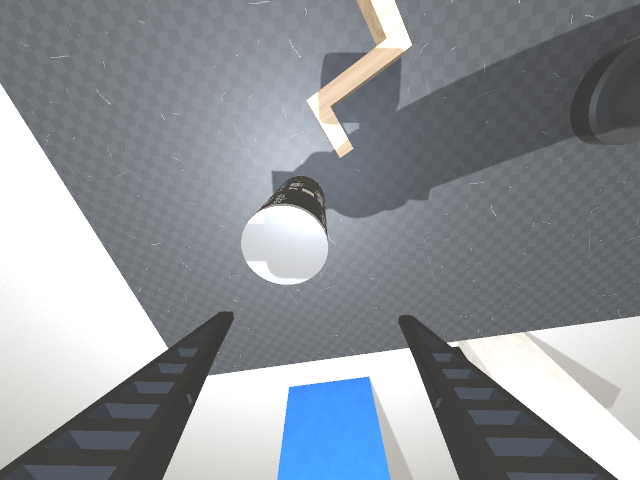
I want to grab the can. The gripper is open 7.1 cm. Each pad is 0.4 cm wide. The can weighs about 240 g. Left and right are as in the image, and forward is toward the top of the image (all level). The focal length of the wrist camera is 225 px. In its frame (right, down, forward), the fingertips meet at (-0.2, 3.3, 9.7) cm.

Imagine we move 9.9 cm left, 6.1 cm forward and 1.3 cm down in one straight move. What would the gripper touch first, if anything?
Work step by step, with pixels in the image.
Path of the gripper's tip: (316, 316) to (53, 165)
Height above the table: 18.2 cm to 16.9 cm
Nothing is in the way.
Answer: Nothing

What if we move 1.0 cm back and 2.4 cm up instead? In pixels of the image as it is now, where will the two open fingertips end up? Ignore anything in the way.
(213, 385) and (416, 388)

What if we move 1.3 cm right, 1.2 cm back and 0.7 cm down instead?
(270, 323) and (418, 326)
